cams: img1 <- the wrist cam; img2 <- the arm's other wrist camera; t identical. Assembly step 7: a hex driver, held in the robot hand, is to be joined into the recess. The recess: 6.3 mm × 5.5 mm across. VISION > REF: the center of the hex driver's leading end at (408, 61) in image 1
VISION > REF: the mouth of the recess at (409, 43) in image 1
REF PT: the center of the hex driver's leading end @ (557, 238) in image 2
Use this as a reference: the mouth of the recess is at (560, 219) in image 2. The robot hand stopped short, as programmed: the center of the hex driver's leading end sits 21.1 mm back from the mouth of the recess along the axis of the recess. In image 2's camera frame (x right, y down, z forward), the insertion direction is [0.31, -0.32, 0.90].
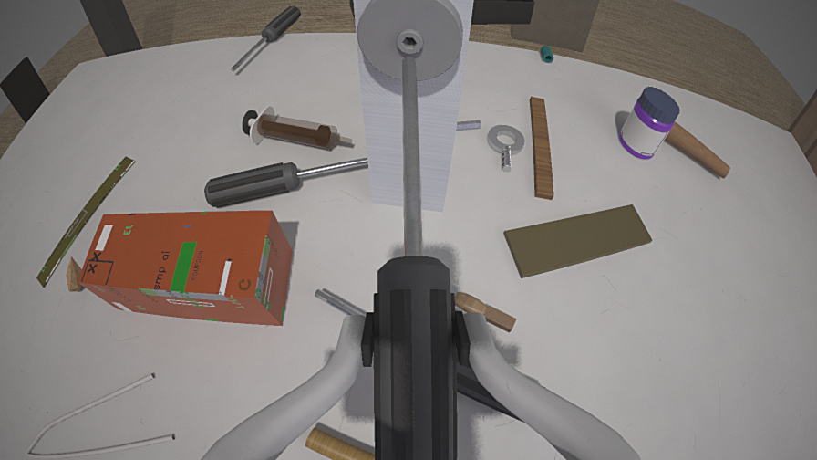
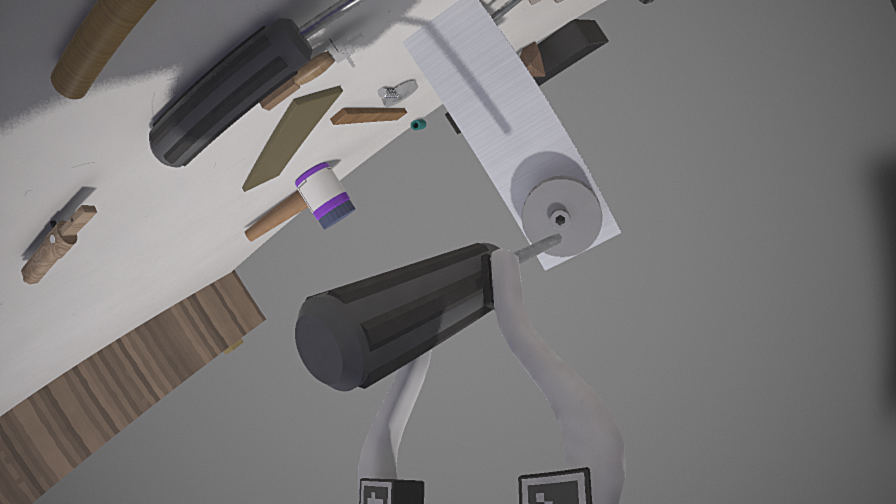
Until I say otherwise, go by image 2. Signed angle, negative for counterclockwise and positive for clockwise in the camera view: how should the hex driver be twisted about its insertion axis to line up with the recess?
-16°

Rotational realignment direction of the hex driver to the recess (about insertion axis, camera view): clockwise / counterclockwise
counterclockwise

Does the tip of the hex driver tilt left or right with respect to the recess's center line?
right

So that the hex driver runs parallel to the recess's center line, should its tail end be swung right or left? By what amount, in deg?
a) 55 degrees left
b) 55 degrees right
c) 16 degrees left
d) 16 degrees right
d

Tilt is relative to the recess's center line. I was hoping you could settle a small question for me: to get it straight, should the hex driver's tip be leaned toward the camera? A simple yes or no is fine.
Yes

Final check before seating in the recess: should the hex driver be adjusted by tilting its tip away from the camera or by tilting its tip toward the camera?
It should be adjusted by tilting its tip 7° toward the camera.

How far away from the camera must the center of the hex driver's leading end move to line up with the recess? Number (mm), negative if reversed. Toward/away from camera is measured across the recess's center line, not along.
-4.3

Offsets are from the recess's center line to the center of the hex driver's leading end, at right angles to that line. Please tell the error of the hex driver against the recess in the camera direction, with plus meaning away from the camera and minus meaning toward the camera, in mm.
+4.3 mm

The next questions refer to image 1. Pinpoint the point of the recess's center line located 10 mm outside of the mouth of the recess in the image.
(406, 53)

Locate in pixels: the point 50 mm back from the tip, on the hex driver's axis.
(411, 172)

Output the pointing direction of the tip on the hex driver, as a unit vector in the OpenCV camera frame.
[-0.01, -0.95, 0.31]

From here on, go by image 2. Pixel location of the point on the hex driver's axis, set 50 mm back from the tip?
(522, 255)

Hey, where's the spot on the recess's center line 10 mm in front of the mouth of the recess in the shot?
(559, 224)

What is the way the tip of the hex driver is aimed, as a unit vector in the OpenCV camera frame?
[0.56, -0.15, 0.81]

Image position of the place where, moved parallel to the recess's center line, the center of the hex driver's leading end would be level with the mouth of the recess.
(558, 227)

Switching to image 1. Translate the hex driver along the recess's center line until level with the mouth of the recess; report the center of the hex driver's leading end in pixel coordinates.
(415, 37)

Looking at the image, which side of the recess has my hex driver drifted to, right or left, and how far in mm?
Right, 1.9 mm

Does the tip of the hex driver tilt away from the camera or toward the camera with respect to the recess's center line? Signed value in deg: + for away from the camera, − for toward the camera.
-13

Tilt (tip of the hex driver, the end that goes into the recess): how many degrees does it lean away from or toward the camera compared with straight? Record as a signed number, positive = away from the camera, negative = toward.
-13°
